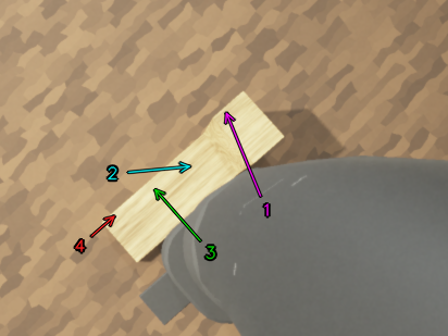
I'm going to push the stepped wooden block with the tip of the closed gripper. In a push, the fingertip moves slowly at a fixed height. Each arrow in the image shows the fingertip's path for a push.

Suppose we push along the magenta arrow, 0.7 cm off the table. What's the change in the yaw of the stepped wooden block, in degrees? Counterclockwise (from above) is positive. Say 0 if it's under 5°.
48

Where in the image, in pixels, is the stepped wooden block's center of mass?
(209, 163)

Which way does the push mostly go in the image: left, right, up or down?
up
